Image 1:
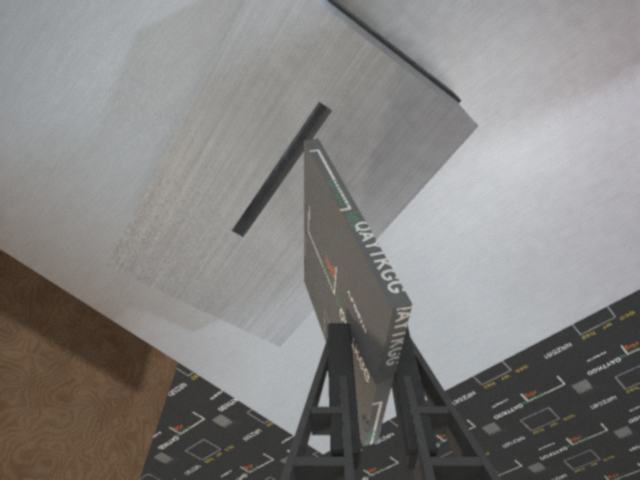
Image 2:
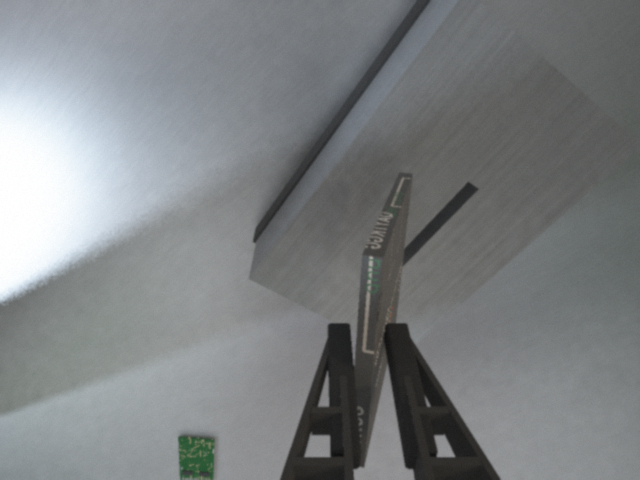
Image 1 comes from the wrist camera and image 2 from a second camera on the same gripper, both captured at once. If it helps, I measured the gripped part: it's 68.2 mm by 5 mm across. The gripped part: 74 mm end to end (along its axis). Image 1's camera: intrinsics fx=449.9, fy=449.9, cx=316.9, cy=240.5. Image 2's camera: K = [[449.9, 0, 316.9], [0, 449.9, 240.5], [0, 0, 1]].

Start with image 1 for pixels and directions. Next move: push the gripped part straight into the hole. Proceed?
No. Tilt the gripped part's tail end 17.0 deg left and 7.4 deg towards the camera, pivoting on its leading end. Twist it 34.2 deg clockwise, as seen from its tail end. Shift the gripped part 14 mm left and 6 mm towards the camera. Then slide it straight in.
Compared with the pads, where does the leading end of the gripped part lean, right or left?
Left
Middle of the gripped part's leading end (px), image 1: (310, 218)
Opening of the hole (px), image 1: (277, 175)
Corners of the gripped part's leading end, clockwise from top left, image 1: (303, 139), (318, 138), (314, 278), (303, 280)
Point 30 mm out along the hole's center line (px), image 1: (271, 211)
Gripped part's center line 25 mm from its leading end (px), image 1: (329, 263)
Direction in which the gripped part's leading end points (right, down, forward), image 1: [-0.28, -0.65, 0.71]
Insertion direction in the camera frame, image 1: [0.00, -0.55, 0.84]
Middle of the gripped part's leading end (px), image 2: (397, 254)
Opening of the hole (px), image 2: (418, 242)
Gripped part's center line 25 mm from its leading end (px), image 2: (388, 284)
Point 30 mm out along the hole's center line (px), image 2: (432, 284)
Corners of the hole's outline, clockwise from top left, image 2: (468, 181), (479, 189), (376, 294), (366, 288)
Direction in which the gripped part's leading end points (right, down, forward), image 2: [0.28, -0.39, 0.88]
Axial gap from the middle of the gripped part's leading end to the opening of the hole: 21 mm
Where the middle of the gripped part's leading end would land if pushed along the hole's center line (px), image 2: (390, 227)
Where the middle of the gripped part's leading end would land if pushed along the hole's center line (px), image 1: (310, 192)
